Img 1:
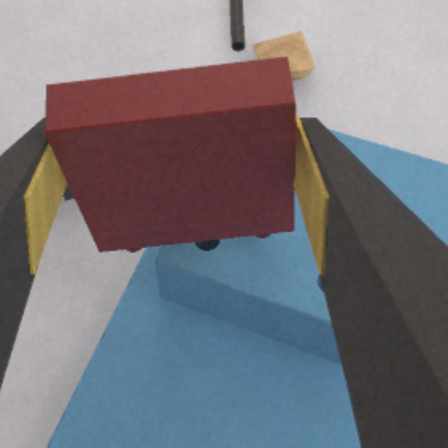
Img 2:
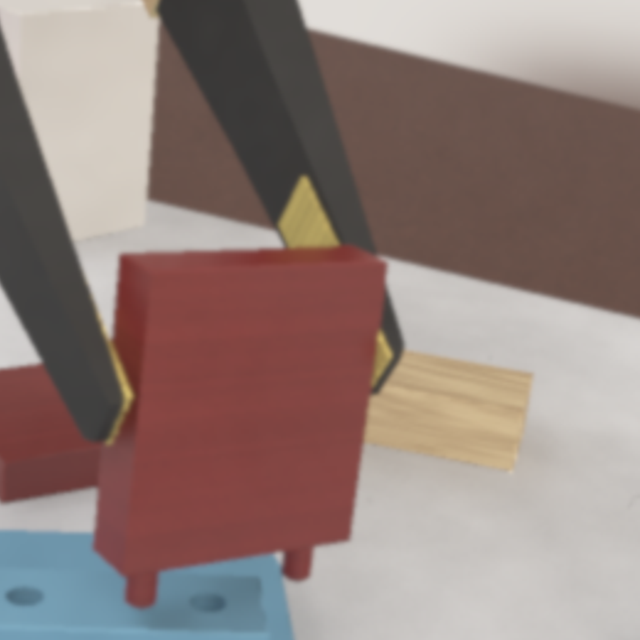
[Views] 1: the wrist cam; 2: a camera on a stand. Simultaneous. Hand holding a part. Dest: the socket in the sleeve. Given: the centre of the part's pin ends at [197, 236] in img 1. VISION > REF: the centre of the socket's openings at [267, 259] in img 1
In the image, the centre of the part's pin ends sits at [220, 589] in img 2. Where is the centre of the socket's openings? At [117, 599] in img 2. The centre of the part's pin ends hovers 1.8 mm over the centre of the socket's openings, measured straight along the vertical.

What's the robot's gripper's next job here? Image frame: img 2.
Swing the part's rear end 4.8° to the near side, pivoting on its lower end. Turn it 26.5° clockwise, as seen from its rear end. Move the part 16.5 mm left and 2.2 mm to the near side. Then guide it straight in.
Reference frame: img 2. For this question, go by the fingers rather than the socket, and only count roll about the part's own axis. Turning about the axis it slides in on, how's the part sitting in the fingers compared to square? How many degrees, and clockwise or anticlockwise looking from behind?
4.2 degrees anticlockwise
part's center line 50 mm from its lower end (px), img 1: [171, 113]
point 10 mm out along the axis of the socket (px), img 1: [269, 238]
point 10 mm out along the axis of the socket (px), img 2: [121, 544]
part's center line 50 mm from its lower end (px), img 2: [253, 296]
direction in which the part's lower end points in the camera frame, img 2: [-0.12, 0.96, 0.27]
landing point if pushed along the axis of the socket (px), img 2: [219, 599]
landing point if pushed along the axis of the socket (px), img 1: [198, 240]
